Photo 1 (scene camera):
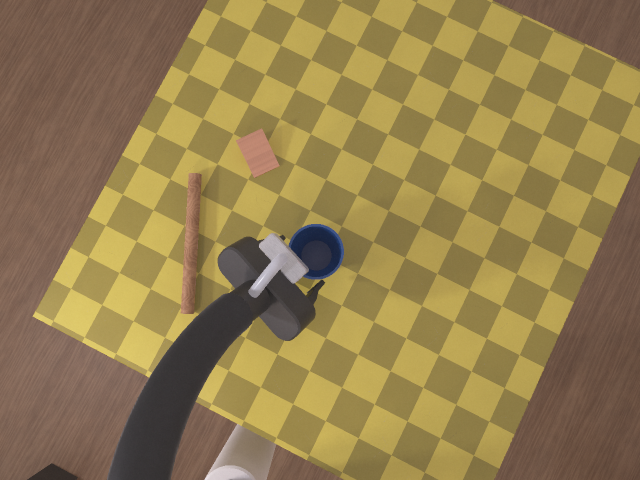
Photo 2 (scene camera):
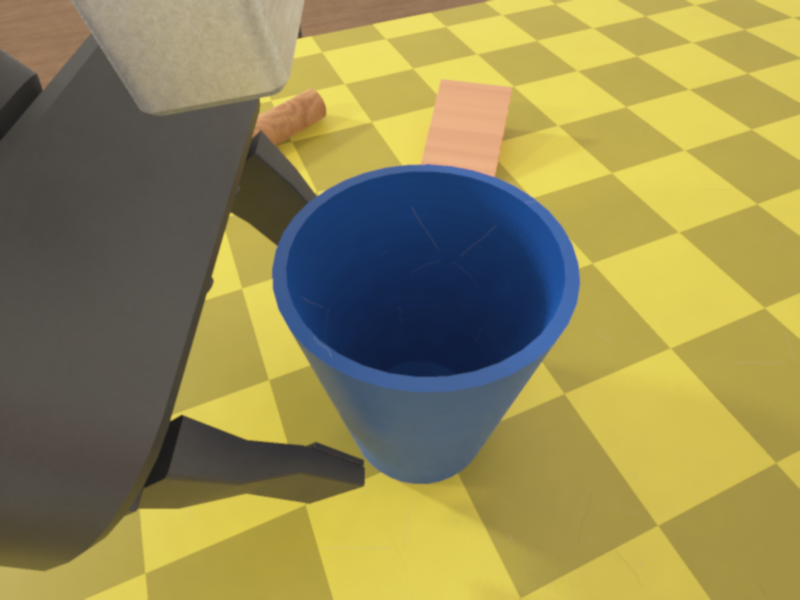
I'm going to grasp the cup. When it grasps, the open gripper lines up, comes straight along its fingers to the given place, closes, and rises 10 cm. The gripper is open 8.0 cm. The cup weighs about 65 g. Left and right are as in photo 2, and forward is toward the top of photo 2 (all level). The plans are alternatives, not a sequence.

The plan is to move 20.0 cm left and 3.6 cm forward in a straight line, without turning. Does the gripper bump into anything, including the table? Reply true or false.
false

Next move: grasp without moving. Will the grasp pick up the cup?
No

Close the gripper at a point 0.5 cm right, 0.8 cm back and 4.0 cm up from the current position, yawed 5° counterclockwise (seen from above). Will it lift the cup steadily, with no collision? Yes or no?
Yes
